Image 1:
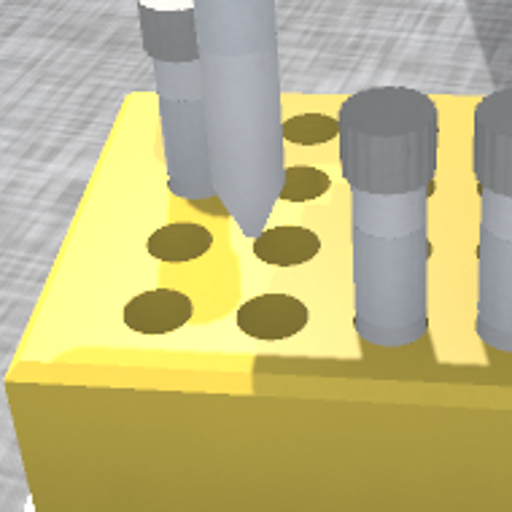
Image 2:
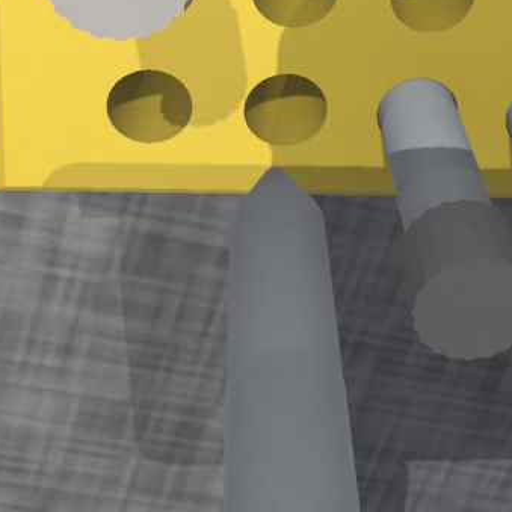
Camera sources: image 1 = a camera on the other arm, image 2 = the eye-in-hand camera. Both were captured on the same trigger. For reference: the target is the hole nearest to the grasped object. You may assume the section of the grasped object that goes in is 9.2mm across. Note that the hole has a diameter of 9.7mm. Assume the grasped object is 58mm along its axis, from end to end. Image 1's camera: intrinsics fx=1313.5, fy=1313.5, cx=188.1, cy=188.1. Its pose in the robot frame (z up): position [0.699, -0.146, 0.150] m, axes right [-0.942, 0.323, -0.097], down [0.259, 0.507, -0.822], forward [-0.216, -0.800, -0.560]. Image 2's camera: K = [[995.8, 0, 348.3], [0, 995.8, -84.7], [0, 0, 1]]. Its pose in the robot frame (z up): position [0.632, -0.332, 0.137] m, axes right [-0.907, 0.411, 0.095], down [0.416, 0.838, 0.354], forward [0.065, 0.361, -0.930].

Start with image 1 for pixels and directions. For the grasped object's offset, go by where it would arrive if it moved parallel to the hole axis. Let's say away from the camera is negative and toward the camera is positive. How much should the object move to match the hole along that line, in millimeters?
+0.6 mm

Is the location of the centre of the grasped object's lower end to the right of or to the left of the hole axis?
left

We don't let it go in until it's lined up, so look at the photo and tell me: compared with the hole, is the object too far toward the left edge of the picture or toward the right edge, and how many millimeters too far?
Toward the left edge, 1.6 mm
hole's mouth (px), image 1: (272, 316)
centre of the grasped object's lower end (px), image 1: (253, 233)
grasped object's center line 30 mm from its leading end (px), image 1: (235, 24)
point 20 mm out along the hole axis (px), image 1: (262, 193)
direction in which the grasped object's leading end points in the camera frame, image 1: [0.09, 0.82, 0.56]
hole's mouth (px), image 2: (285, 110)
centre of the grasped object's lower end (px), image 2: (274, 176)
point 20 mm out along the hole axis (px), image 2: (293, 219)
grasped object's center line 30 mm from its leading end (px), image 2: (286, 412)
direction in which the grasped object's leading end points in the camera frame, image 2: [-0.10, -0.35, 0.93]
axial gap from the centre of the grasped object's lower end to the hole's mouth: 13.4 mm
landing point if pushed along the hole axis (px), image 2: (271, 107)
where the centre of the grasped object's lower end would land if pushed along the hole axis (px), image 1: (260, 314)

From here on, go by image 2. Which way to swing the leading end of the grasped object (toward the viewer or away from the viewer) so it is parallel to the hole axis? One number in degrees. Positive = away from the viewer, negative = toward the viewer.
-0.1
